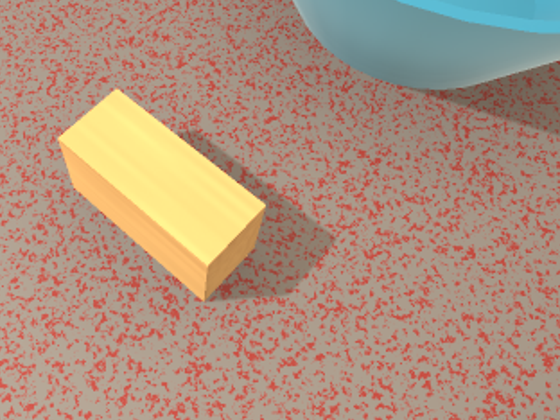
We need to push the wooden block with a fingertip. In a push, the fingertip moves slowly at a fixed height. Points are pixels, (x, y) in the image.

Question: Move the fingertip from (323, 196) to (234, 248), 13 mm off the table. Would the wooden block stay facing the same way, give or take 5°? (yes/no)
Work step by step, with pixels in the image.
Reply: In the image, it goes mostly left.
The center of mass is at (160, 195).
The push's line passes below the center of mass.
Pushing left, below the center of mass, turns it clockwise.
Answer: no
